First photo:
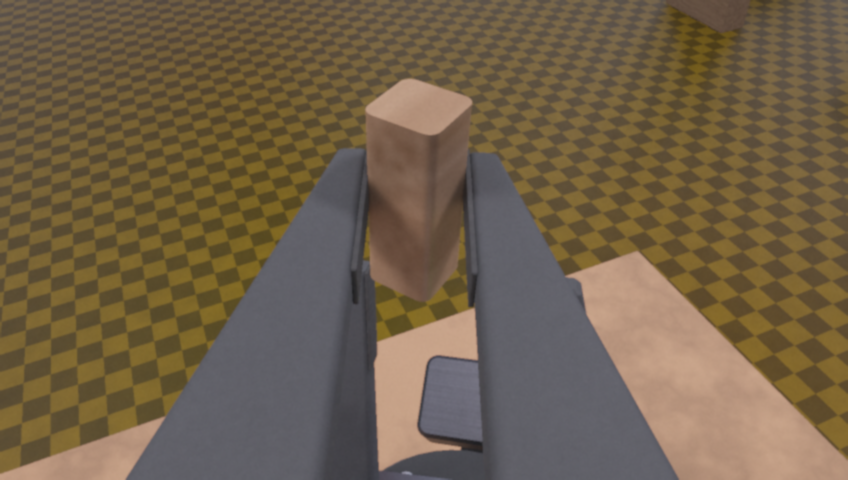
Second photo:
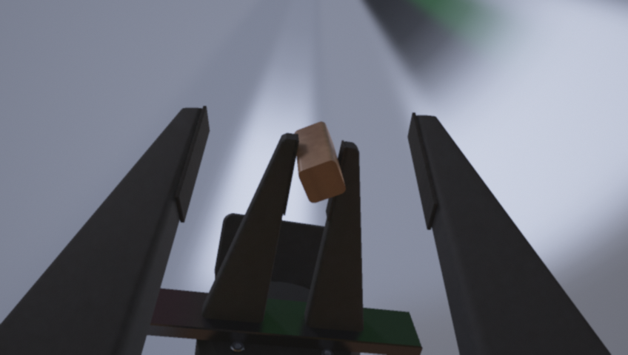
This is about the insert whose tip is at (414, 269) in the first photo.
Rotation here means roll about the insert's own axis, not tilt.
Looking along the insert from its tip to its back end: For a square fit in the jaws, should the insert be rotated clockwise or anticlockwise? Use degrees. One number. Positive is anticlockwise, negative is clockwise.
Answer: -31

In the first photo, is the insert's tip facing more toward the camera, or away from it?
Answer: Away

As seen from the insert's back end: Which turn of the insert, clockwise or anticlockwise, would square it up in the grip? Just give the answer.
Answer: Anticlockwise

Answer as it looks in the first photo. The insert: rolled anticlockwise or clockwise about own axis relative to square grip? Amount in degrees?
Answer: Clockwise, 31°

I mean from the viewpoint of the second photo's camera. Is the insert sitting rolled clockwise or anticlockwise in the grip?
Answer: Anticlockwise
